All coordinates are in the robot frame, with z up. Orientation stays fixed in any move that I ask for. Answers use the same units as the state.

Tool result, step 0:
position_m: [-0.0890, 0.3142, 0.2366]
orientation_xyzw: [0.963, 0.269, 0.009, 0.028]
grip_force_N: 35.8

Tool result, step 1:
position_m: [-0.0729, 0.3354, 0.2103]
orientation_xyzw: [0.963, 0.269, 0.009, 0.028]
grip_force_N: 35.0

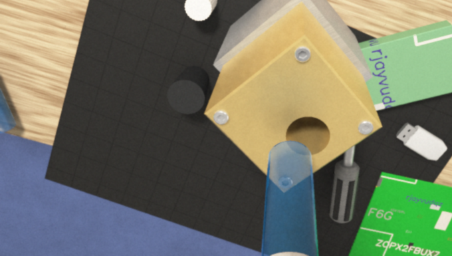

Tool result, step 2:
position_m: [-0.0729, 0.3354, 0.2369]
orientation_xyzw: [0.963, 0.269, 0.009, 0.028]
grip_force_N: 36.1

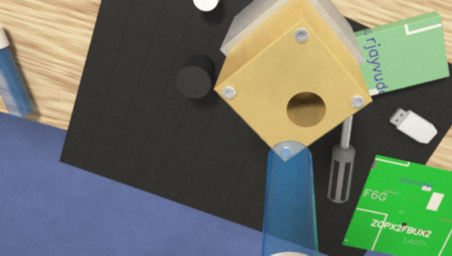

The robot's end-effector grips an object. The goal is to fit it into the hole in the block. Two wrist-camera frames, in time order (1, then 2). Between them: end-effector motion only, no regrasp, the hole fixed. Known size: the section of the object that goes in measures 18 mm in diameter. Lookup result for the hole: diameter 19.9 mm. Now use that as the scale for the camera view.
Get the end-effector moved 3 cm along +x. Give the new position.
[-0.0429, 0.3354, 0.2369]
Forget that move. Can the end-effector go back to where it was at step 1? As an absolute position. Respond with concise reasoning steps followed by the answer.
Now at [-0.0729, 0.3354, 0.2369]
Move by [0.0000, 0.0000, -0.0266]
x: -0.0729 + 0.0000 = -0.0729
y: 0.3354 + 0.0000 = 0.3354
z: 0.2369 - 0.0266 = 0.2103
Final answer: [-0.0729, 0.3354, 0.2103]
